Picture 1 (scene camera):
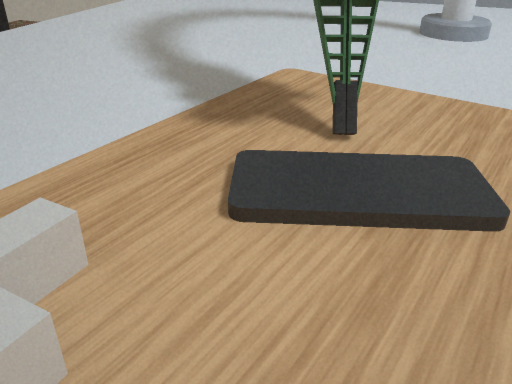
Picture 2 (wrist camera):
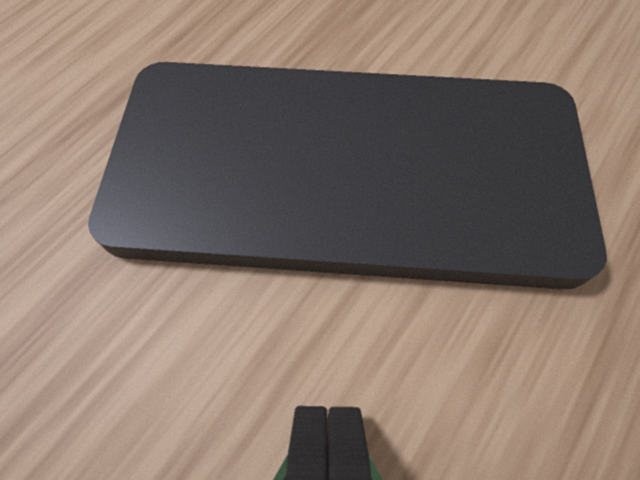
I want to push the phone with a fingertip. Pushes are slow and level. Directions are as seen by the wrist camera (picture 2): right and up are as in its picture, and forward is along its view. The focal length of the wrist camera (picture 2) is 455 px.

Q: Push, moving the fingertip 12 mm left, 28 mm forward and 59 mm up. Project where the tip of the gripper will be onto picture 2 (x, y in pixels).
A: (285, 189)

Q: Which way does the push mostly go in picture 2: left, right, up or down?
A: up

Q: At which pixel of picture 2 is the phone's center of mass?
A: (346, 165)

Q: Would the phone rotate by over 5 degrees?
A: Yes.
